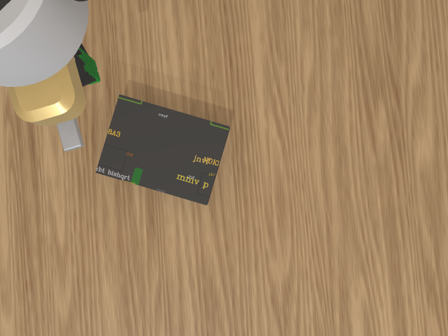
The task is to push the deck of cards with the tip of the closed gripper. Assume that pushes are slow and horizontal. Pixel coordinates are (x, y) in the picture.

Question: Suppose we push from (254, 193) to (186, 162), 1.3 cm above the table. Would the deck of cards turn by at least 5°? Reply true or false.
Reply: false
